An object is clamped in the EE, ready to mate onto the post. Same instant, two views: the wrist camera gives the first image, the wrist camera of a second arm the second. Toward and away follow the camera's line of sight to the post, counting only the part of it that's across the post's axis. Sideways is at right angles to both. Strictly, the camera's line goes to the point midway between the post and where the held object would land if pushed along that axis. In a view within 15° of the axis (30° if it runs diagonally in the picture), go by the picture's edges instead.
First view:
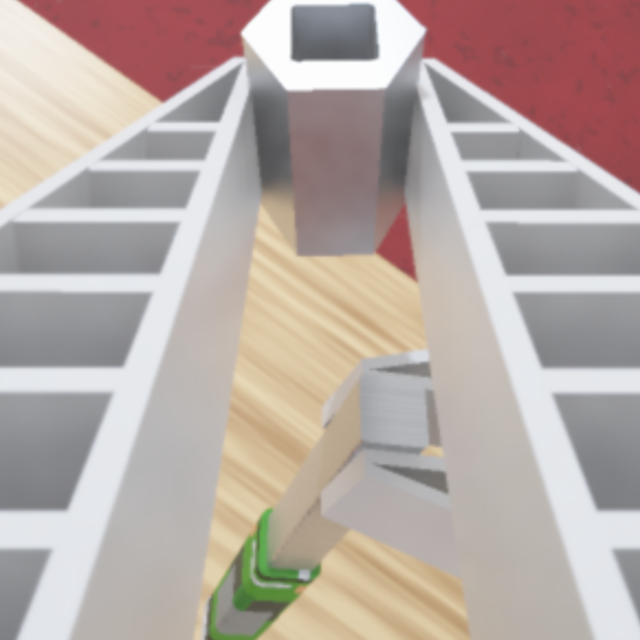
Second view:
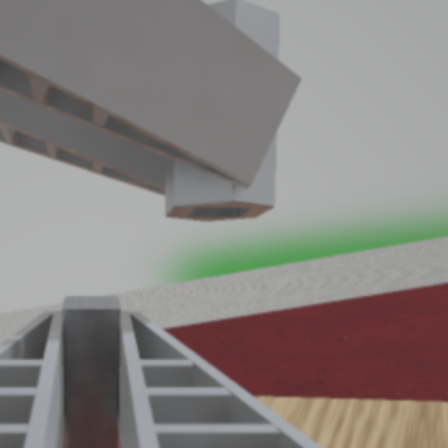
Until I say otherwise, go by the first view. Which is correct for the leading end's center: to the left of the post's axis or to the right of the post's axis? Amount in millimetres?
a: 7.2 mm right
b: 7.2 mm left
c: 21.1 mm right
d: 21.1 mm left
d

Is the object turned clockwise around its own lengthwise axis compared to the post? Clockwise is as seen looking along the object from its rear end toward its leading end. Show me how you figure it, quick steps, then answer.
Across its leading end, its midline runs from [265, 205] to [401, 202]
Matched to the post, that would run from [265, 204] to [401, 204]
So it's rolled about 2° anticlockwise
=> no

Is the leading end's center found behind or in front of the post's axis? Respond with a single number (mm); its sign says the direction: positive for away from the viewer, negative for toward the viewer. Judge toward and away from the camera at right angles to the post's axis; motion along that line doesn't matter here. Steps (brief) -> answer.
The first view: leading end at [333, 204], post at [393, 409]
The second view: leading end at [217, 213], post at [91, 302]
Let g be the gap along the axis, d the offset away from the first view's camera, and s the offset to the right in the first view
s ≈ -21.1 mm
In the first view it looks 16.0 mm out along the axis: 0.49 g + 0.86 d + 0.16 s = 16.0
In the second view it looks 16.0 mm out along the axis: 0.98 g - 0.1 d - 0.2 s = 16.0
Solving: g = 13.5 mm, d = 14.8 mm
=> 14.8

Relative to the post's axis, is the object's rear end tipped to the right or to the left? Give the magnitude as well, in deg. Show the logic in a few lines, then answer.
Leading end at [333, 204]
30 mm back along its center line: [333, 44]
If it were straight, that would be at [400, 51]
The difference has a component of 58.8 px to the left
At about 8.78 px/mm, that's 58.8 / 8.78 = 6.7 mm
Its rear end leans asin(6.7 / 30) = 13° that way, so its leading end points to the right
=> left, 13°
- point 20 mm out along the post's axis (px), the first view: [445, 343]
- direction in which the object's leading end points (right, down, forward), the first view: [0.00, 0.67, 0.75]
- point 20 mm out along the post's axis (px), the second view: [91, 178]
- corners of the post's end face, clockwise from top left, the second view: [64, 296], [118, 296], [120, 308], [62, 308]
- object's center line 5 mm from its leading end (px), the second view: [218, 184]
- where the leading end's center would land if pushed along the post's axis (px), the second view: [212, 287]
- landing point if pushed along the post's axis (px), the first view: [310, 256]

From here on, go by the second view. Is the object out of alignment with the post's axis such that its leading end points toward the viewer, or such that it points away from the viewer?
toward

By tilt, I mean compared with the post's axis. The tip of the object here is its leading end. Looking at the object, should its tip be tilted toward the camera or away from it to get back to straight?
away
